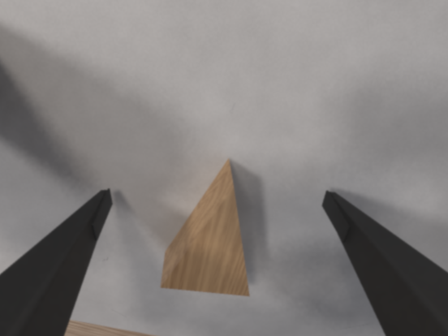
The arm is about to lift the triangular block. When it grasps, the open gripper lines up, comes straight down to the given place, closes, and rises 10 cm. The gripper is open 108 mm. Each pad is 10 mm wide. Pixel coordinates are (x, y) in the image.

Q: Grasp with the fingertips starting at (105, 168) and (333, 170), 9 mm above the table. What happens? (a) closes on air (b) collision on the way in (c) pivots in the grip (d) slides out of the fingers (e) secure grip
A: e
